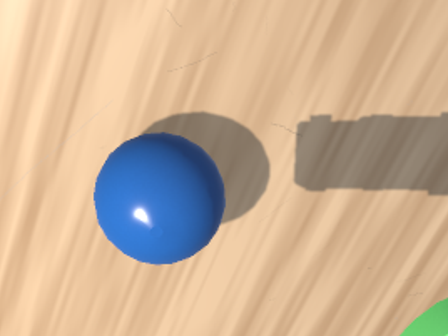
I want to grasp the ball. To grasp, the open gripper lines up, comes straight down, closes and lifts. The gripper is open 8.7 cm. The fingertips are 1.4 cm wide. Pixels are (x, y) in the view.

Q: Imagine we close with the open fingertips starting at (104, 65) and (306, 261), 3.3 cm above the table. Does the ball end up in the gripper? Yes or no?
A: No
